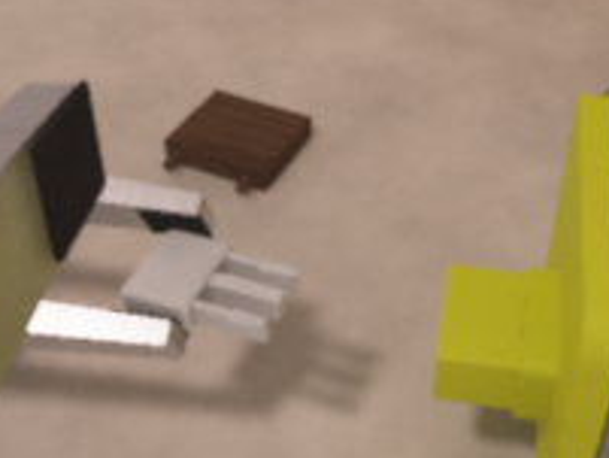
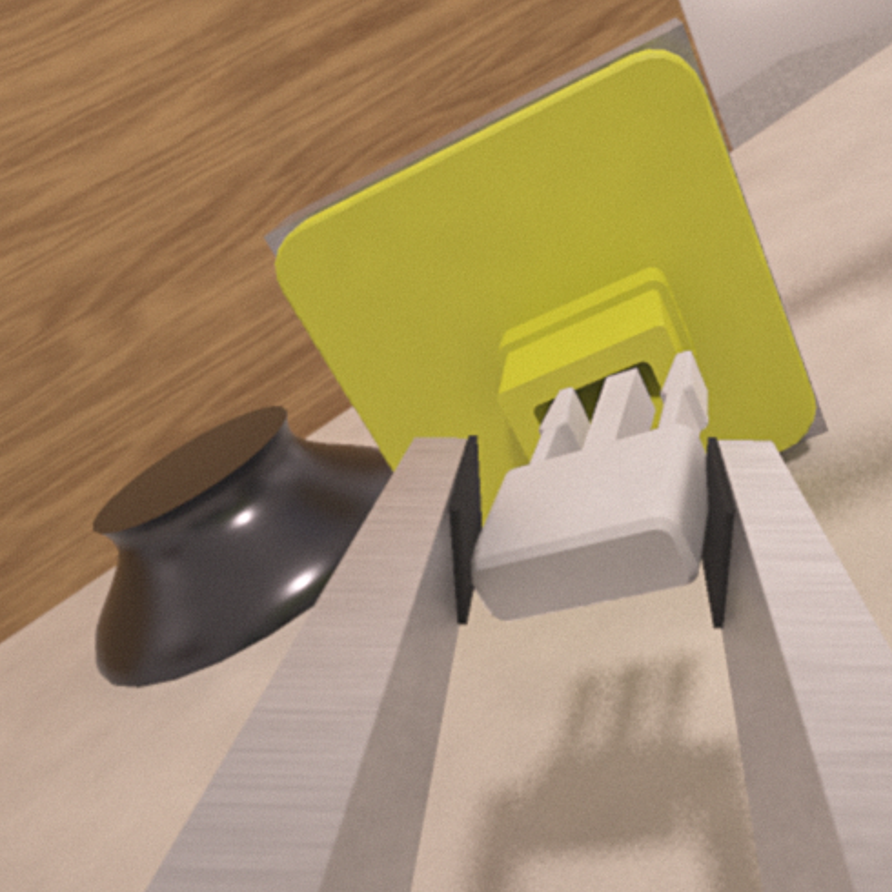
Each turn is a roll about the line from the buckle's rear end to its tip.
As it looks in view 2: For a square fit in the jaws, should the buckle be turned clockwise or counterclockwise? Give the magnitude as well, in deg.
Clockwise, 24.7°
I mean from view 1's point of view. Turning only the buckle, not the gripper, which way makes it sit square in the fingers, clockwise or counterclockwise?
Counterclockwise
